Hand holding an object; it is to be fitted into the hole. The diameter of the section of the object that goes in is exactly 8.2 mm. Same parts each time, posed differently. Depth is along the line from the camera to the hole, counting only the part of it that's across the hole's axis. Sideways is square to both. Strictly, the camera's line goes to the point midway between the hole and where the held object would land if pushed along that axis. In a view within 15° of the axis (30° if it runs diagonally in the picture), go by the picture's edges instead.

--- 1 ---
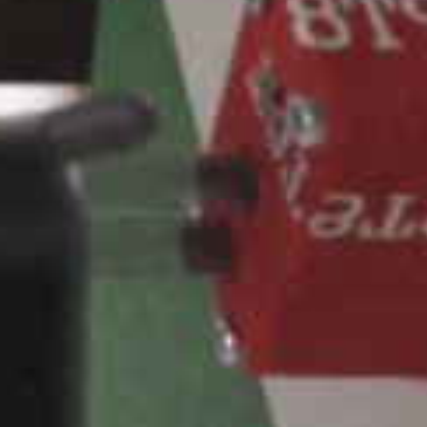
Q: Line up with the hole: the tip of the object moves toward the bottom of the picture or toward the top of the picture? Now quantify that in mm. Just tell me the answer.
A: 2 mm up
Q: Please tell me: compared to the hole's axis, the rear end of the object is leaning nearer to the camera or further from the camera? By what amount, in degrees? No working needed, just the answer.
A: 10° further

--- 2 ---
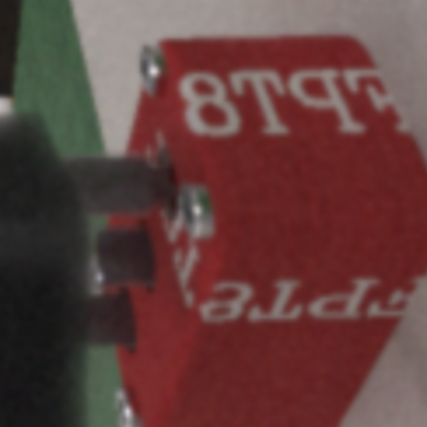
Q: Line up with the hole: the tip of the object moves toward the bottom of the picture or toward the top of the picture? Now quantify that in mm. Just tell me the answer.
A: 0 mm
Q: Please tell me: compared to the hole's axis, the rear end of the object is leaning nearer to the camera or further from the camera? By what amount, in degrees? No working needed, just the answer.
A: 0°

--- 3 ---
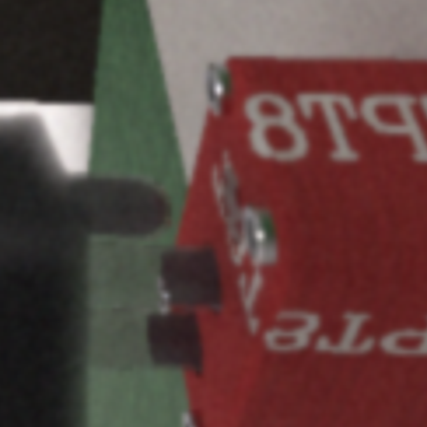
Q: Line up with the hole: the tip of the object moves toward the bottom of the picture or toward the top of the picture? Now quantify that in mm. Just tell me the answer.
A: 1 mm up

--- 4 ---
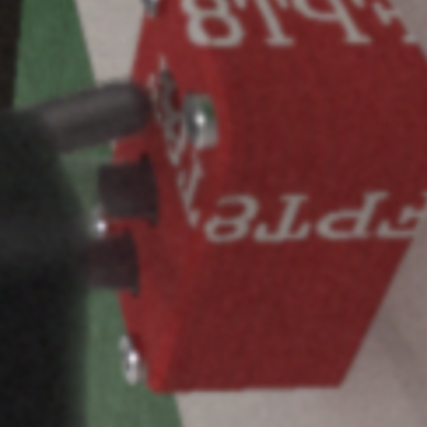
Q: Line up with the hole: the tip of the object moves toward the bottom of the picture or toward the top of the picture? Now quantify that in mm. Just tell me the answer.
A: 1 mm down
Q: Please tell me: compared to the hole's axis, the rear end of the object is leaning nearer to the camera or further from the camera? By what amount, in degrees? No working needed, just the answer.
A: 7° further

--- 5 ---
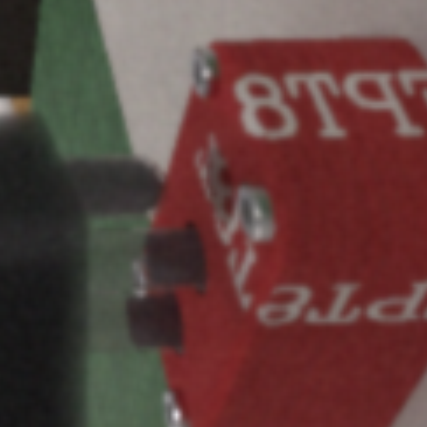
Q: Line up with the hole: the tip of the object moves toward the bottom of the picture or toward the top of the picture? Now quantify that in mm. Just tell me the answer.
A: 0 mm
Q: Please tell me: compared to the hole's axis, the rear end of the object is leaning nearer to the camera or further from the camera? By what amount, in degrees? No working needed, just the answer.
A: 0°

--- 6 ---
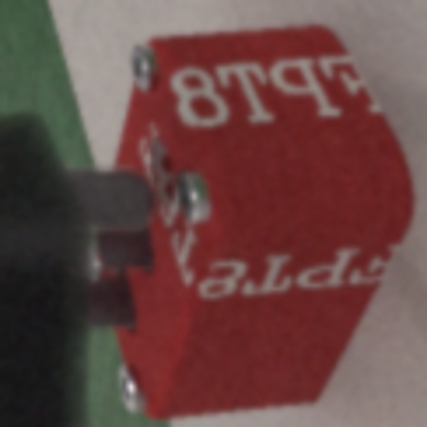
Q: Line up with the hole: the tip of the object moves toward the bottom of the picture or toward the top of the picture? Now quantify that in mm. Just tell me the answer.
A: 3 mm up
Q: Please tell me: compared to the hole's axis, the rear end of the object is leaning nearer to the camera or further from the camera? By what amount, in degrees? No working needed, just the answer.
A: 6° nearer

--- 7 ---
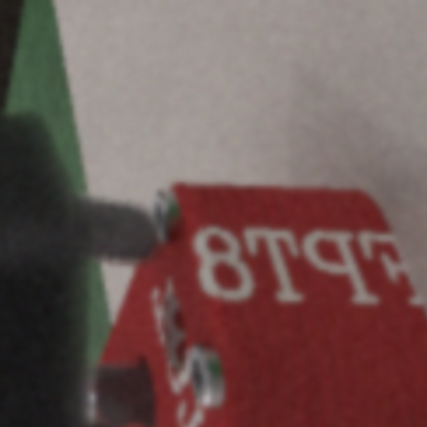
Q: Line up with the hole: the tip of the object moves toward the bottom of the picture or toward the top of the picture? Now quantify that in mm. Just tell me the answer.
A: 12 mm down
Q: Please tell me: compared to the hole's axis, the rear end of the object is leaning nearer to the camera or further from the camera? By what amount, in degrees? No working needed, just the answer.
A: 3° nearer

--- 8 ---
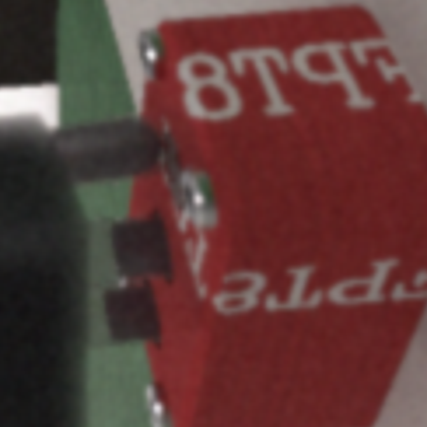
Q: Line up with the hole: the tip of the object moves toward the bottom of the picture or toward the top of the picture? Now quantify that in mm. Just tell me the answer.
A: 4 mm down
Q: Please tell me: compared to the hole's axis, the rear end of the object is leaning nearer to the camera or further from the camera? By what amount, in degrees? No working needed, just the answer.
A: 4° further
